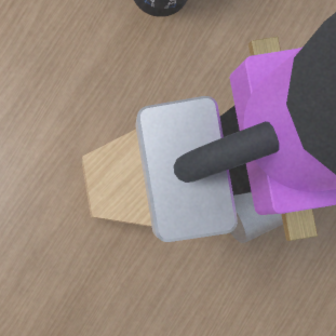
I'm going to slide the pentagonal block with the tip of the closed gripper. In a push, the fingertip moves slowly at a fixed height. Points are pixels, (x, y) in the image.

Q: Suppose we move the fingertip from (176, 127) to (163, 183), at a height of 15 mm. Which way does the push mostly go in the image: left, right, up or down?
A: down

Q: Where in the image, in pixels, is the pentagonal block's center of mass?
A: (126, 181)

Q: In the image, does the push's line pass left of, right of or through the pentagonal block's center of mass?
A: Right of it

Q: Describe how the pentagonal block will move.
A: It slides, and turns clockwise by about 35° (seen from above).
